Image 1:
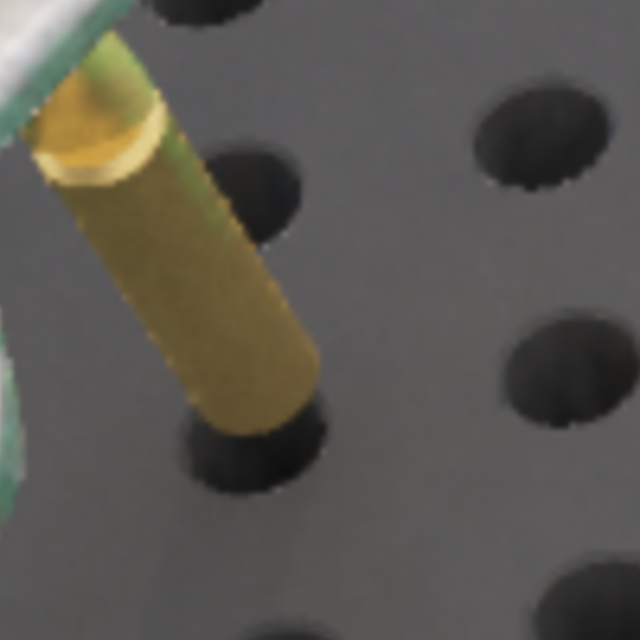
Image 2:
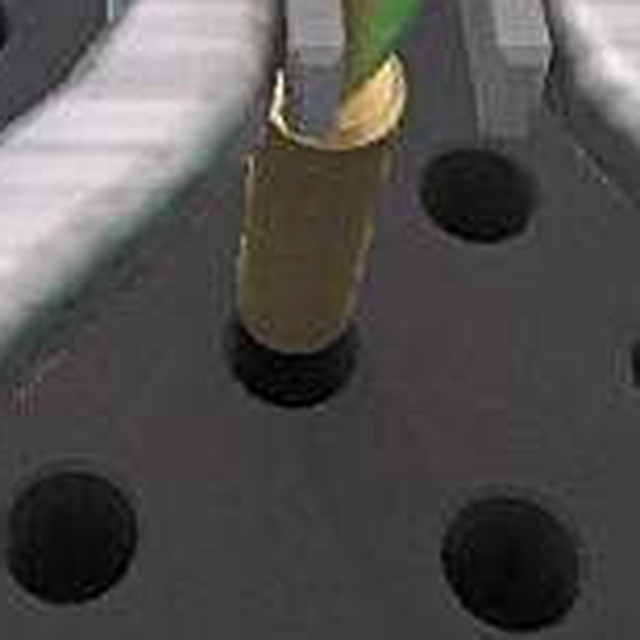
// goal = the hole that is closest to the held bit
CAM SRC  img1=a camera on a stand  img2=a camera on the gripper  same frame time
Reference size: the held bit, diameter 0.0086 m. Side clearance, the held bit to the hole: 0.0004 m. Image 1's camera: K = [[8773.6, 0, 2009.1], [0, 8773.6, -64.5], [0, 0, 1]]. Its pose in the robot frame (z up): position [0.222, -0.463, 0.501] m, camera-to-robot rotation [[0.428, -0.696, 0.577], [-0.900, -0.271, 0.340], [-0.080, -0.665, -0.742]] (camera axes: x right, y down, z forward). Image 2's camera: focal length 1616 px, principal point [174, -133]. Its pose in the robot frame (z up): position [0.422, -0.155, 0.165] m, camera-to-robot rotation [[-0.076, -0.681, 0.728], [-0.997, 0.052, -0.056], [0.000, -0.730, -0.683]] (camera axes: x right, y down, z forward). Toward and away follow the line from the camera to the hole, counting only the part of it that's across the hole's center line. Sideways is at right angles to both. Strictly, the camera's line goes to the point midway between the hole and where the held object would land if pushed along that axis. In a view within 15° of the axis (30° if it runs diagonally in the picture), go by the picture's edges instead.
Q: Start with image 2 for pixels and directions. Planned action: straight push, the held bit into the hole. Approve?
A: No. Tilt the held bit's top 9° further from the camera, pivoting on its bottom. Shift the held bit 0.0018 m nearer to the camera. Then slide it straight in.
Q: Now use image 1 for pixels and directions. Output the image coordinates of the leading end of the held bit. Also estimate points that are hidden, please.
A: [260, 384]
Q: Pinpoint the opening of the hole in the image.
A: [253, 434]
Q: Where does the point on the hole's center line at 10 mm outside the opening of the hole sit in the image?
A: [218, 338]
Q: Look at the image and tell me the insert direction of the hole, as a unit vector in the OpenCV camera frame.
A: [0.08, 0.67, 0.74]
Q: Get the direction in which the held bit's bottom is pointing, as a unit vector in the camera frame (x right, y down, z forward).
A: [0.15, 0.54, 0.83]
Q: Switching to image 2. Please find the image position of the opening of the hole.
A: [291, 347]
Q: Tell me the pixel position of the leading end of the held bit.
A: [293, 301]
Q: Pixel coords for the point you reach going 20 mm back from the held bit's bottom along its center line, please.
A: [315, 179]
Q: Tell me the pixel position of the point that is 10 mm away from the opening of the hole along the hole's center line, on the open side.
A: [298, 272]
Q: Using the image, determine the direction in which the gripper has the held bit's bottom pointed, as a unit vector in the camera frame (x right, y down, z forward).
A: [-0.01, 0.61, 0.79]
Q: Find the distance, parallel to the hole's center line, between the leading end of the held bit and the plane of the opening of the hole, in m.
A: 0.0033 m
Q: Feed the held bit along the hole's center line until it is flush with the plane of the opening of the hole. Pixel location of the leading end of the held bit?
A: [291, 325]
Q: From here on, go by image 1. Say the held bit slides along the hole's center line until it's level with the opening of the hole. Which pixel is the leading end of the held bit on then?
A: [271, 415]
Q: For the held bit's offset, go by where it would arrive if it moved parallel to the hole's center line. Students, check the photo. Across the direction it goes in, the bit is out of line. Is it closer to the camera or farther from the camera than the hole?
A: Farther
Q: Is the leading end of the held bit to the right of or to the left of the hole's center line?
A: Right
